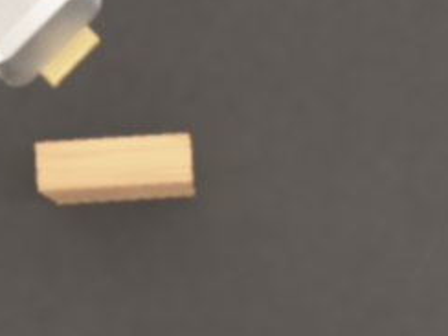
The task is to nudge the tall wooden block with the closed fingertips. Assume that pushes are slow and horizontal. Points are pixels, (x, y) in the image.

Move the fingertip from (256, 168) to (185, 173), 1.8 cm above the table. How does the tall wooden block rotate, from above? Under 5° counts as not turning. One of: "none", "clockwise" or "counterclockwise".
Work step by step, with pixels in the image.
In the image, it goes mostly left.
The center of mass is at (119, 170). Projected to the push's height, it's at (122, 175).
The push's line passes through the center of mass.
Pushing left, through the center of mass, slides it with almost no turn.
Answer: none
